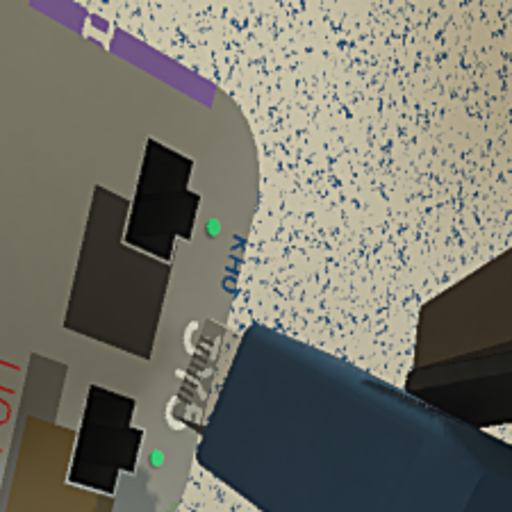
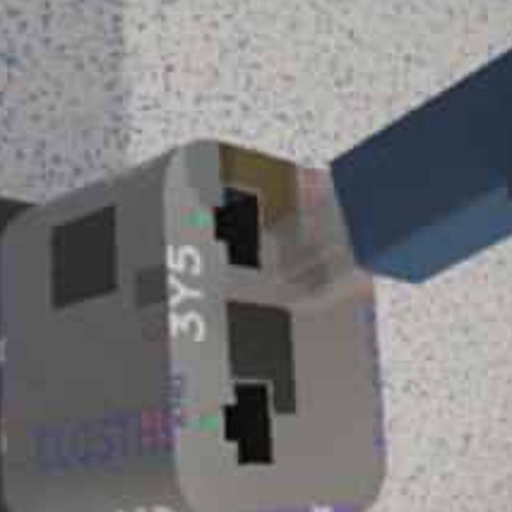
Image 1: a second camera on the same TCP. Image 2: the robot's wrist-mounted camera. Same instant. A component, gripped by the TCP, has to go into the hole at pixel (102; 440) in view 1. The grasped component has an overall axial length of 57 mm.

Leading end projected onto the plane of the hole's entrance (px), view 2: x=223, y=291
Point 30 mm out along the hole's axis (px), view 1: x=249, y=463

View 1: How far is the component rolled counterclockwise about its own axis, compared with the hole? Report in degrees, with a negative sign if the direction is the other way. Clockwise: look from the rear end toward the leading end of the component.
0
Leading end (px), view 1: x=209, y=374
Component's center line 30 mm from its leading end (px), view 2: x=466, y=171

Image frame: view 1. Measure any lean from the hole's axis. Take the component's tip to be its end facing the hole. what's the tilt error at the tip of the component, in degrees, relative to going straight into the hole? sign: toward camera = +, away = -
-9°

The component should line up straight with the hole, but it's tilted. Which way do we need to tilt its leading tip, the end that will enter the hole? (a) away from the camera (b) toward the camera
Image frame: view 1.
b

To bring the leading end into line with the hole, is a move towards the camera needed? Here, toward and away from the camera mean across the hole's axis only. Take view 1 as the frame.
Yes

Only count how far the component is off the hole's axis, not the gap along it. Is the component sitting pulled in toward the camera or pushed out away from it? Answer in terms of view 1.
Pushed out away from the camera, 6.2 mm.

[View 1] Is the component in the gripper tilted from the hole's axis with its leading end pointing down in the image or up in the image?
Up

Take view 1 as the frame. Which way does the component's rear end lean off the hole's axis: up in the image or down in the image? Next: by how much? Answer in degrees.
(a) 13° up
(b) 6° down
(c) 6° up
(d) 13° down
d
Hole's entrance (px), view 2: x=242, y=228
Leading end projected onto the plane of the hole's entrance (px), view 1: x=149, y=369
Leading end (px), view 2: x=286, y=274
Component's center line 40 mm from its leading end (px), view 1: x=389, y=484
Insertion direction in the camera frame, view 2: [-0.77, 0.15, 0.62]
